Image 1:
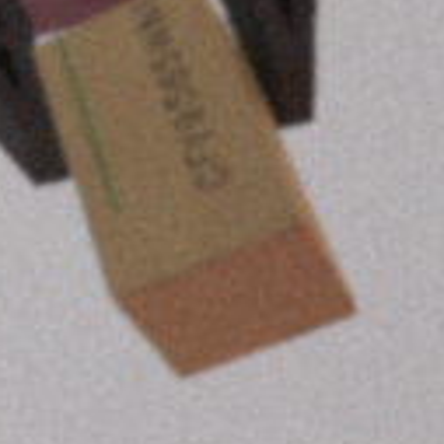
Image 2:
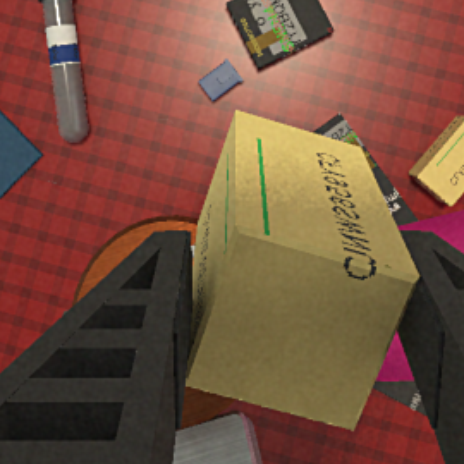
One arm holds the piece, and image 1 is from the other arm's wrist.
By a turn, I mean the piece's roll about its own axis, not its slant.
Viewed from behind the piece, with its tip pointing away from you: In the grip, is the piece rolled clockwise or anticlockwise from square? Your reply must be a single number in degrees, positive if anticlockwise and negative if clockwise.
-18

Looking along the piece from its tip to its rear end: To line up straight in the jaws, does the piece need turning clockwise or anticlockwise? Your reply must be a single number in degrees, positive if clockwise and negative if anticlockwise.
18

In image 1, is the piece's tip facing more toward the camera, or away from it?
toward
